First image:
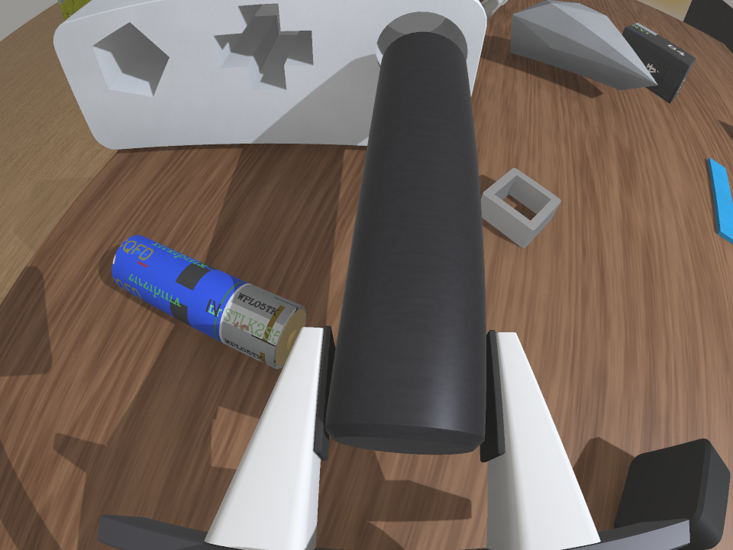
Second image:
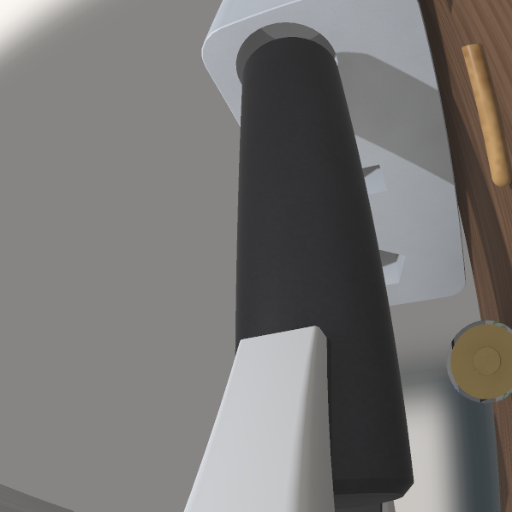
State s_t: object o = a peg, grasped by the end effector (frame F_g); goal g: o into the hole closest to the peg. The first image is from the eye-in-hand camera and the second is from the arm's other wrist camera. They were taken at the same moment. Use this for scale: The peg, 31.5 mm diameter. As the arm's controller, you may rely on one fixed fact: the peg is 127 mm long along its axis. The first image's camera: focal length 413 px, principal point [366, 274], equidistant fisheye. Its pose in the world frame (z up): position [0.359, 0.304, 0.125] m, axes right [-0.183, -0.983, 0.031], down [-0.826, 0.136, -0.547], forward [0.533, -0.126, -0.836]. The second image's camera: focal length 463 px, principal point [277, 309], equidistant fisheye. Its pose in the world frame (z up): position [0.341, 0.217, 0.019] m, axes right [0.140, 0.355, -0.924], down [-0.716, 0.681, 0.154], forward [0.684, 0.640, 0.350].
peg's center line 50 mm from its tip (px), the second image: [300, 178]
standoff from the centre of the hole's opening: 7.6 mm
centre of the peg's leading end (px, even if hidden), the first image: [424, 66]
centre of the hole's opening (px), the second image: [286, 67]
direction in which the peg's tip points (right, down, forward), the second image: [-0.03, -0.87, 0.49]
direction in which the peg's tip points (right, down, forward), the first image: [0.11, -0.87, 0.49]
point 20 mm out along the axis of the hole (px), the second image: [284, 97]
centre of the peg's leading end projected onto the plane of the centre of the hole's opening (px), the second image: [291, 65]
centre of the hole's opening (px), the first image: [421, 53]
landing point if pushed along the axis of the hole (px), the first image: [422, 57]
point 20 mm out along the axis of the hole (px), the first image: [425, 77]
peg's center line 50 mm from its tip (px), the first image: [421, 157]
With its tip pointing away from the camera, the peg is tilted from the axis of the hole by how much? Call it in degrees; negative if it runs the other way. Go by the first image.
-3
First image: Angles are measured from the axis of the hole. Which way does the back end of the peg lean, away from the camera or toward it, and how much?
Away from the camera, 3 degrees.
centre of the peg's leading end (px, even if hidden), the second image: [290, 75]
